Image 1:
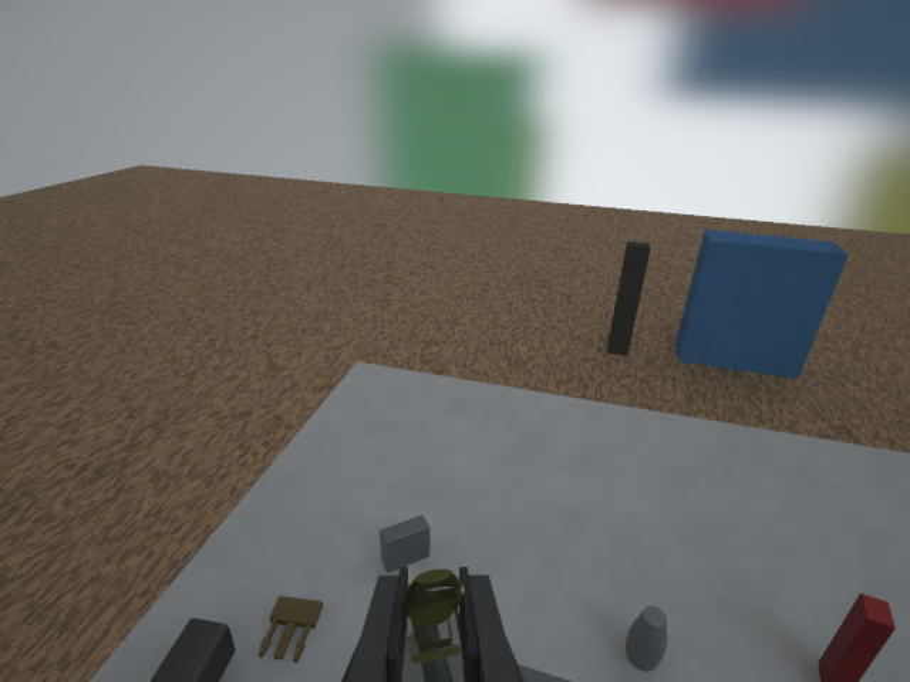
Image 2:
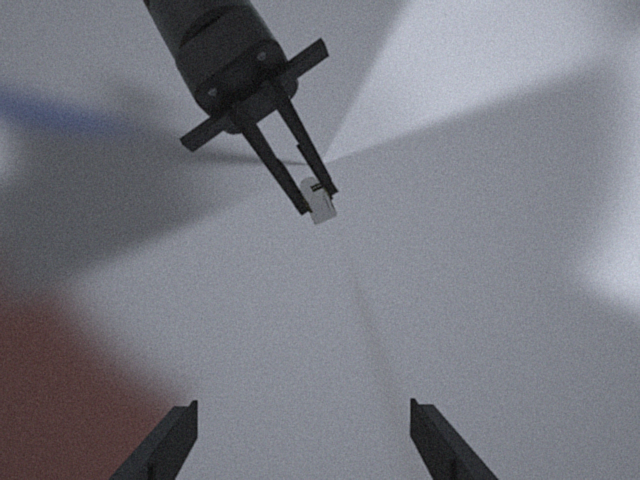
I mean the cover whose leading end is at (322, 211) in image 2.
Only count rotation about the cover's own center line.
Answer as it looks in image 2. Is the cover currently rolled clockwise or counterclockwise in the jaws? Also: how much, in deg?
clockwise, 10 deg
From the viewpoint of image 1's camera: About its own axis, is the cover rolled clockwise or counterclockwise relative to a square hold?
counterclockwise
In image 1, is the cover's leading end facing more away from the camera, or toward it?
away
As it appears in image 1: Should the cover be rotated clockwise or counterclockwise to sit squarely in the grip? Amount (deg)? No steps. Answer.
clockwise, 10 deg
